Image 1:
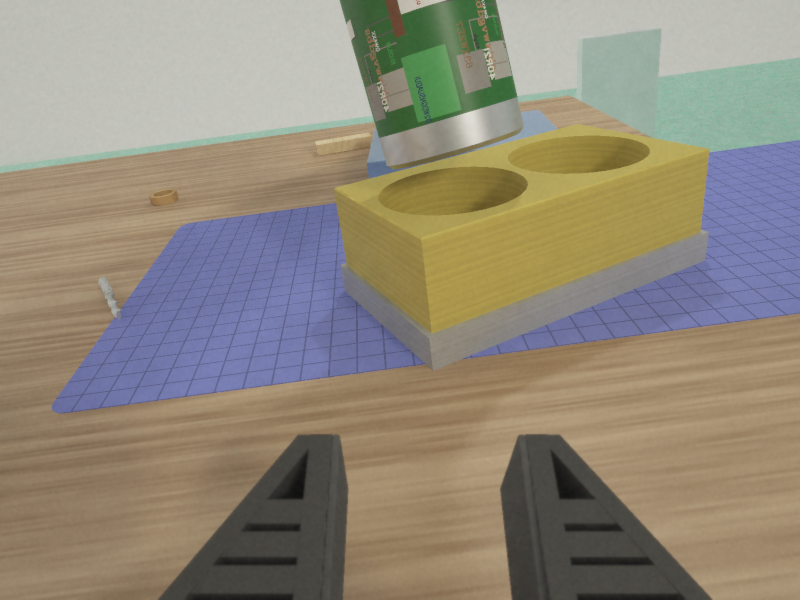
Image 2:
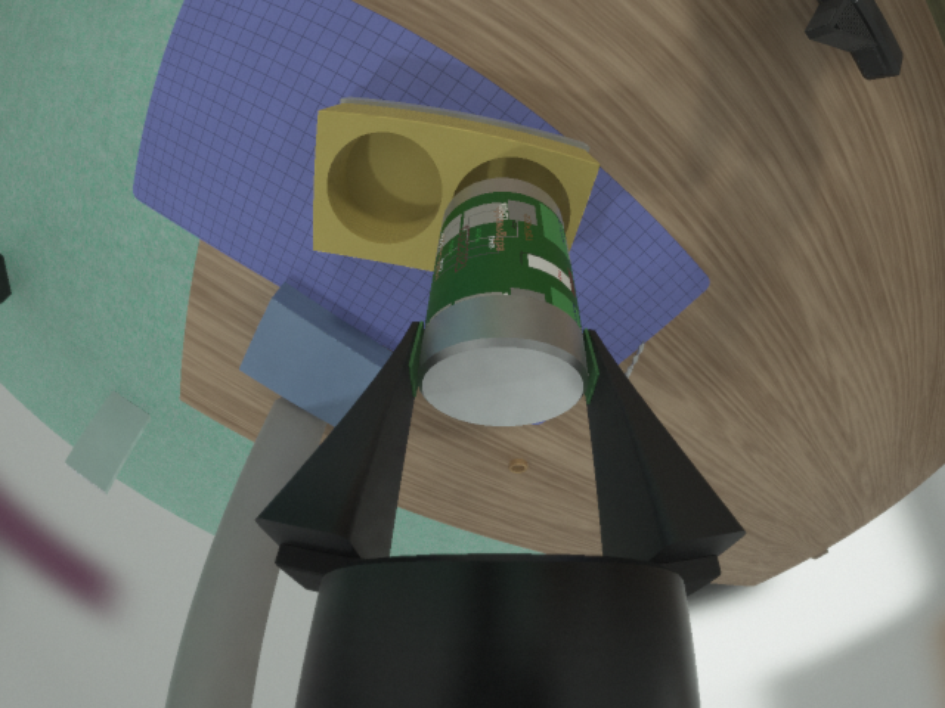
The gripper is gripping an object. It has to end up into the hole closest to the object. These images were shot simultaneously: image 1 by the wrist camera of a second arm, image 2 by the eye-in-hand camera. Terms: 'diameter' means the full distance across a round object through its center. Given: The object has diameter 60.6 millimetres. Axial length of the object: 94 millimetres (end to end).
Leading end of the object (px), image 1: [455, 150]
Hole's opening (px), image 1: [451, 188]
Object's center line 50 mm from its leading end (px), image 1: [424, 30]
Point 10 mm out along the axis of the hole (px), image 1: [450, 166]
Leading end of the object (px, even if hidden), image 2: [502, 227]
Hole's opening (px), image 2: [510, 215]
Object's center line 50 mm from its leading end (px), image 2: [503, 300]
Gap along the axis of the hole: 16 mm
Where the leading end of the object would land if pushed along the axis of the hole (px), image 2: [502, 216]
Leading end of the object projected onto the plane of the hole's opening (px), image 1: [458, 185]
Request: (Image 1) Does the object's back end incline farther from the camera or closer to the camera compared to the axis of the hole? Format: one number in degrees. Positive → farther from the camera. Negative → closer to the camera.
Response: 10.8
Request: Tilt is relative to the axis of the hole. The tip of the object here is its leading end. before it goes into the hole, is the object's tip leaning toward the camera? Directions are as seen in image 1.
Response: yes
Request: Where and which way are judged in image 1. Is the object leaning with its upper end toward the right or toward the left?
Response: Its upper end is leaning toward the left.
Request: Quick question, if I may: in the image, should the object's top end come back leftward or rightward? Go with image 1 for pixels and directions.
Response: It should come back 10.0° rightward.
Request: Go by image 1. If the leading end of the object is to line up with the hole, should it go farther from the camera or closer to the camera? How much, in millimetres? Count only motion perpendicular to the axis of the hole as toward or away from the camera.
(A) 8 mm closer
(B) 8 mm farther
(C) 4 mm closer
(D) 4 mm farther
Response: C
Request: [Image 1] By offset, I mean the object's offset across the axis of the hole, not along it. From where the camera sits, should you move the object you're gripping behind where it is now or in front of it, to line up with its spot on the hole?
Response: In front
